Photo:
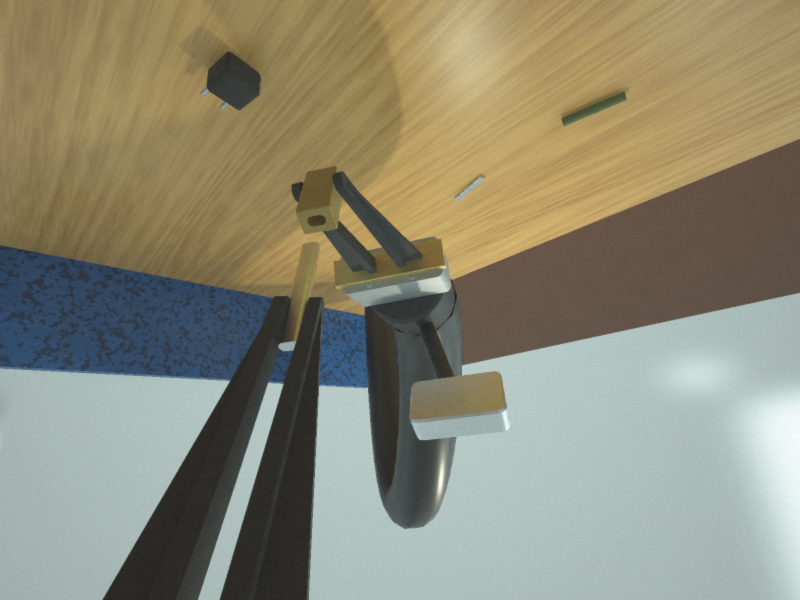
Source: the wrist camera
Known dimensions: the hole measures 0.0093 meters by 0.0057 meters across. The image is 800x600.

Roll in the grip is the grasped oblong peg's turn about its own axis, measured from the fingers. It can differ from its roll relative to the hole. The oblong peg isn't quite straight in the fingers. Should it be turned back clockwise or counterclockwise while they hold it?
It should be turned back clockwise, 13 degrees.
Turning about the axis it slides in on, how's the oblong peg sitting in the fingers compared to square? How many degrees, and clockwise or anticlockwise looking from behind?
13 degrees anticlockwise
